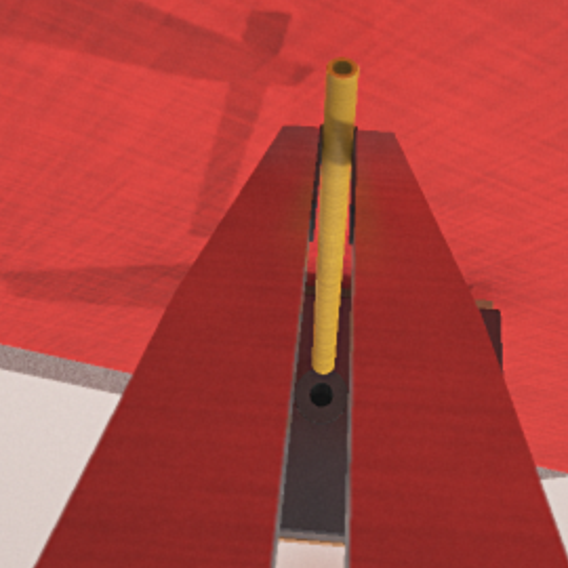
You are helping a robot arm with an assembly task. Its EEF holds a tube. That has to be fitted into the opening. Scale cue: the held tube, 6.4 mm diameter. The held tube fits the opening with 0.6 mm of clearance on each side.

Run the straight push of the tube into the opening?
No. Swing the tube's rear end 13 deg toward the bottom of the picture, pivoting on its tip. Move the tube 0.08 cm toward the bottom of the picture. Then guide it straight in.
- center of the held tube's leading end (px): (323, 363)
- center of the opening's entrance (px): (321, 394)
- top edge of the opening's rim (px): (321, 382)
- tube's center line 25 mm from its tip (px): (326, 317)
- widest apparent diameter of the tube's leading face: 22 px
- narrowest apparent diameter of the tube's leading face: 21 px
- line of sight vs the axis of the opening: 13 deg
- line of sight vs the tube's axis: 27 deg

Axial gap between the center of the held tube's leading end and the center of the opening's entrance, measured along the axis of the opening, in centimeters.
Unclear when looking along the axis: probably 1.90 to 5.00 cm. A side view would settle it.
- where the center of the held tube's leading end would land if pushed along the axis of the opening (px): (321, 392)
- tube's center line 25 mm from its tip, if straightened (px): (324, 337)
